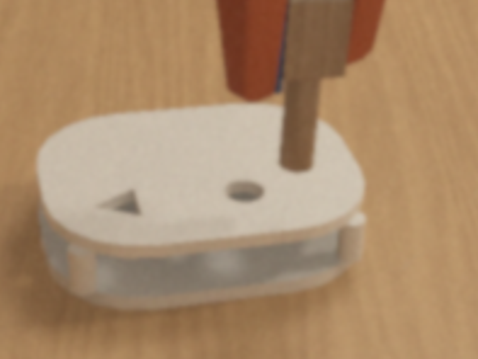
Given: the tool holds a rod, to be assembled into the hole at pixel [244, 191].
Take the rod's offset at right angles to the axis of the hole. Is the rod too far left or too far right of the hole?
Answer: right
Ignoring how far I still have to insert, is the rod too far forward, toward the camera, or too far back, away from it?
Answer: It's too far forward.
